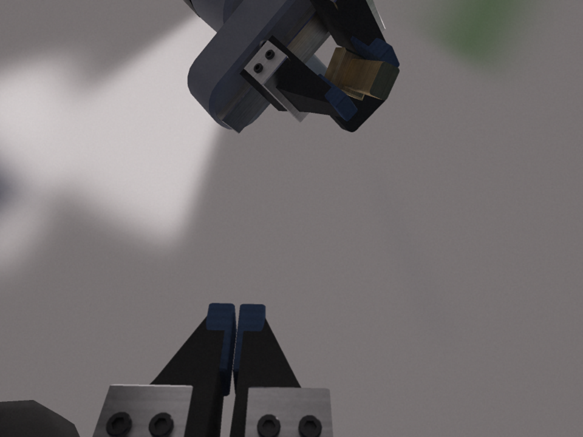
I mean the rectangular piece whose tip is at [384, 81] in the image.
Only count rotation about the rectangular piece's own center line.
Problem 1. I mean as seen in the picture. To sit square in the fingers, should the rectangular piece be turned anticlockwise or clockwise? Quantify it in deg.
22° clockwise
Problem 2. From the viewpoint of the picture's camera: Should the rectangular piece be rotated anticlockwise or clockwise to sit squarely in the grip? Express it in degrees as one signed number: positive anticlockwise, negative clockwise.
-22
